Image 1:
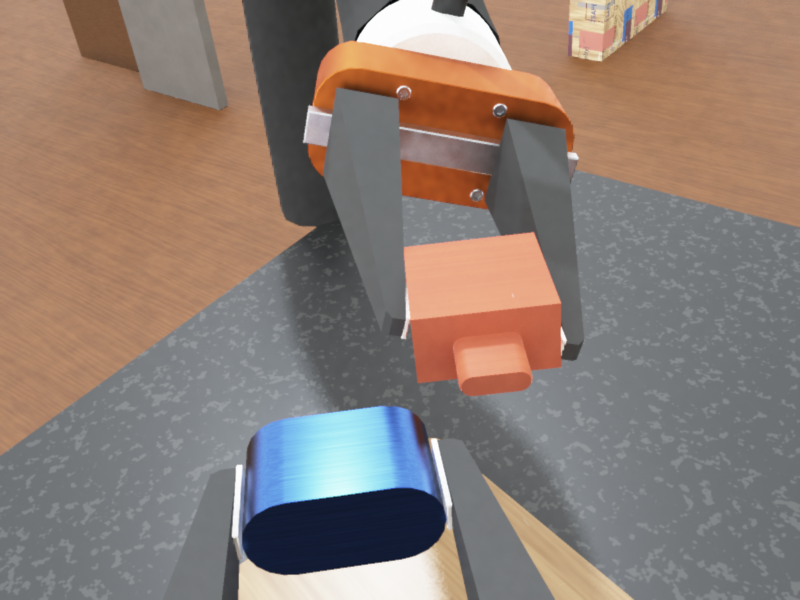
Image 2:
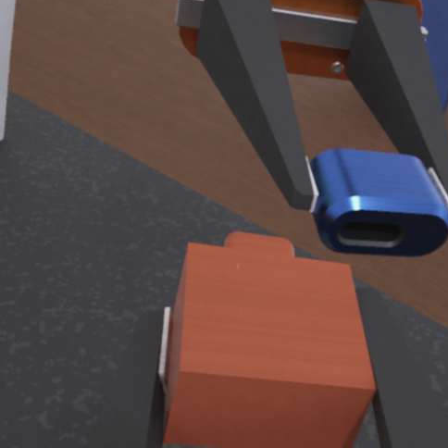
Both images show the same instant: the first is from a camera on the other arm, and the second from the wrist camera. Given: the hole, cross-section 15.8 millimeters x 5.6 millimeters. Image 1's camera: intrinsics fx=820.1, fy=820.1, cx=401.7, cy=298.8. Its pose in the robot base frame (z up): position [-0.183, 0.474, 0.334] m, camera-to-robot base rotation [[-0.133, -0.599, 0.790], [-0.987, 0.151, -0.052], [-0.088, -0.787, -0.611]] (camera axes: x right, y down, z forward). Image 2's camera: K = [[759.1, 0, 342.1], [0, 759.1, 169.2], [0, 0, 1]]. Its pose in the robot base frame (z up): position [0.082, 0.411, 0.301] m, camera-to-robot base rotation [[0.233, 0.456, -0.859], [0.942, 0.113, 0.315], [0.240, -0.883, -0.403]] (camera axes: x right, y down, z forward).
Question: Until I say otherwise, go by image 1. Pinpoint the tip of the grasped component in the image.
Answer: (496, 384)

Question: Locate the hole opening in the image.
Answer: (360, 439)

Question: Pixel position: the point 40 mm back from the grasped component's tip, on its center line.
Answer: (474, 285)

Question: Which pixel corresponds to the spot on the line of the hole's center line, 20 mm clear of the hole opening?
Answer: (353, 380)

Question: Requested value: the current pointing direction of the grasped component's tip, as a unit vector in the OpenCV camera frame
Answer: [0.04, 0.53, -0.85]

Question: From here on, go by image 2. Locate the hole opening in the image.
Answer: (371, 234)

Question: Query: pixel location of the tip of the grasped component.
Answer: (259, 244)

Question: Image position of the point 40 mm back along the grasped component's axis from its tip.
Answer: (267, 380)

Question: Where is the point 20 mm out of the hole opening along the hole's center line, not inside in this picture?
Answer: (392, 289)

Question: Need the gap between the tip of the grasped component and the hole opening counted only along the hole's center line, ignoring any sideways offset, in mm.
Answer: 9.2 mm

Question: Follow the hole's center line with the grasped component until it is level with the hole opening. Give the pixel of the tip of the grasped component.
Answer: (254, 219)

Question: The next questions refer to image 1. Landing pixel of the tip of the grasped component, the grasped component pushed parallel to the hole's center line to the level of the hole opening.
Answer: (506, 411)

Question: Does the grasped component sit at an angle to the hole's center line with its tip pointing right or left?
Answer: Left

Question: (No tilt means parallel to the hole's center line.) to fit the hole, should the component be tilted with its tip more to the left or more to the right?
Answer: right

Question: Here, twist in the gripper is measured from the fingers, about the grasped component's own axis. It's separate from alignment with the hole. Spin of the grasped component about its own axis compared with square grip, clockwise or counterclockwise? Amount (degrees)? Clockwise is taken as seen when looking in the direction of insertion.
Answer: Clockwise, 17°

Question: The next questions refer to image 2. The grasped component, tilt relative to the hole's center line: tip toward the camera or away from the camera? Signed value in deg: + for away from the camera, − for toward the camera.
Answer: 3
